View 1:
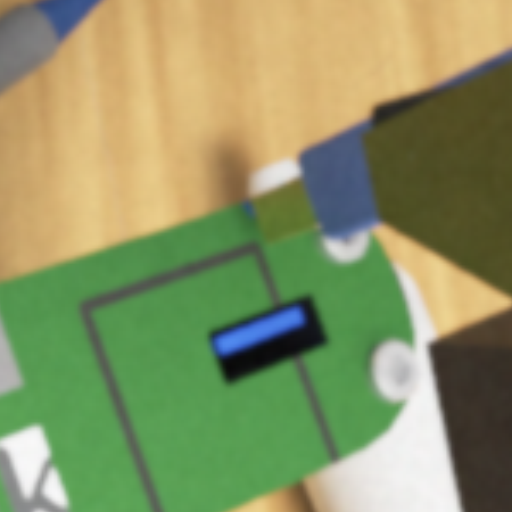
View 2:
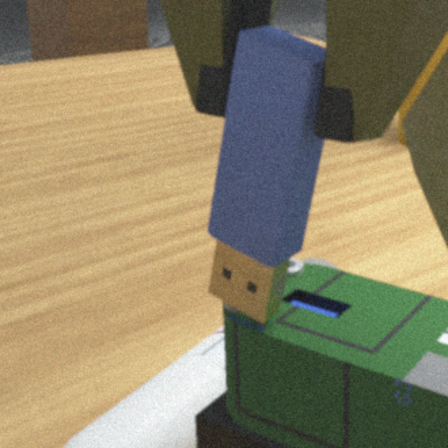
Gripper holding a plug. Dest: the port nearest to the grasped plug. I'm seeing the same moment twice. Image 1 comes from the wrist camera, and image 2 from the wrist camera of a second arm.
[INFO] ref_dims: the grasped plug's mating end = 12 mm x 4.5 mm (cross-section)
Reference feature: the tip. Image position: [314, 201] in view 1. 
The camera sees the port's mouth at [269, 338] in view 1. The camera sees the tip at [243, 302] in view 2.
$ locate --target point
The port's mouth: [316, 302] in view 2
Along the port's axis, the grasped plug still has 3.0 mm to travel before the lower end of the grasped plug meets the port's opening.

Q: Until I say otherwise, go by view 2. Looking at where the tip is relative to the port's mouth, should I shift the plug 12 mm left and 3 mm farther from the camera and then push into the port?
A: Not yet. That move goes the wrong way. Swing the plug's tail end 10° left and 7° farther from the camera, pivoting on its tip. Shift the plug 12 mm right and 3 mm farther from the camera. Then guide it straight in.
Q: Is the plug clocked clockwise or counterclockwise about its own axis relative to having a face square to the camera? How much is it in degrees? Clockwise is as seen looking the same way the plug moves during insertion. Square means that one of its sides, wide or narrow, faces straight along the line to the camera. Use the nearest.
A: clockwise, 35°
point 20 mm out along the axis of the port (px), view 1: [423, 291]
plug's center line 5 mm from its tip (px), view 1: [340, 190]
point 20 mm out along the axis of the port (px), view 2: [316, 199]
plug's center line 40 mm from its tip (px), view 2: [282, 87]
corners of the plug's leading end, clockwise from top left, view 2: [206, 293], [225, 281], [280, 312], [262, 325]
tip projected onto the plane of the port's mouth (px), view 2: [244, 318]
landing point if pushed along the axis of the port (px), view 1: [294, 209]
